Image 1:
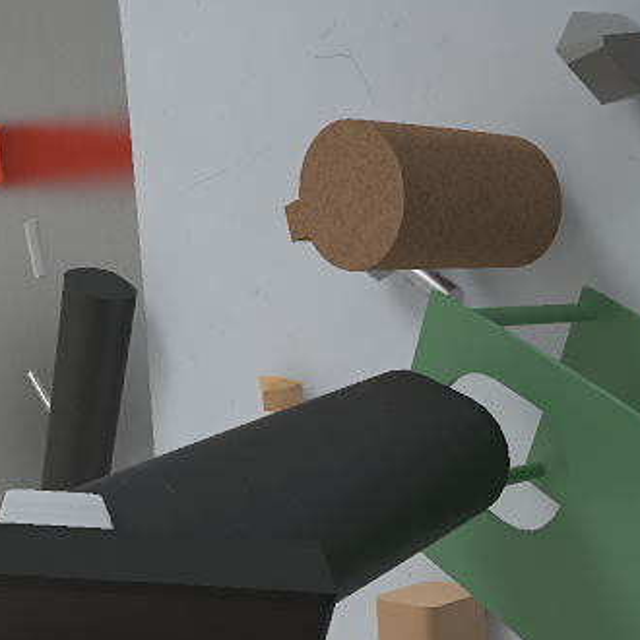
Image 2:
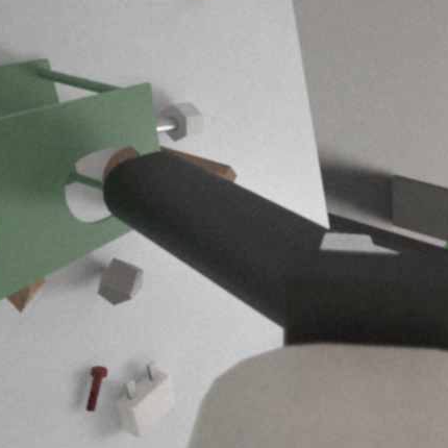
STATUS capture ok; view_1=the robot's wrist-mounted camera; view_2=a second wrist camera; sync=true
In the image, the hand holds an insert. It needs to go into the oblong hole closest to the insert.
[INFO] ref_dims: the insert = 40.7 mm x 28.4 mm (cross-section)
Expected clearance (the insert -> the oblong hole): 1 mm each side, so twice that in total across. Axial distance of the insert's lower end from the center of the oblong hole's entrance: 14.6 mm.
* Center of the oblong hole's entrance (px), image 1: [496, 451]
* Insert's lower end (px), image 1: [431, 442]
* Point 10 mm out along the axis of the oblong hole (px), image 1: [468, 456]
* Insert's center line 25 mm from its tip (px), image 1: [371, 471]
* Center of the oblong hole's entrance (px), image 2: [109, 184]
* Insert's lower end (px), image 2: [148, 186]
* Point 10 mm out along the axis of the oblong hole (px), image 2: [126, 189]
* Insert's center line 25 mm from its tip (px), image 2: [182, 205]
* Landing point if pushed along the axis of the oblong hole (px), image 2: [123, 178]
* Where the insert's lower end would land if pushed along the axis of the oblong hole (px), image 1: [472, 434]

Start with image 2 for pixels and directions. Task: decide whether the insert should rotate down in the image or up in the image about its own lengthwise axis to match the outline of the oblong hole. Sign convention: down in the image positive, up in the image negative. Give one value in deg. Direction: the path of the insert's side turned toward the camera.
-1

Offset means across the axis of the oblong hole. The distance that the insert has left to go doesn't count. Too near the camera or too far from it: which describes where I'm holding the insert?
Too far from it.

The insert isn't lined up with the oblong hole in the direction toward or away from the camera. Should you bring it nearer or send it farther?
Nearer

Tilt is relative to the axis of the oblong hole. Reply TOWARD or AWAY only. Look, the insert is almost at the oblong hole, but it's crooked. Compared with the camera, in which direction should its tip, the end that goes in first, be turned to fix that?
TOWARD
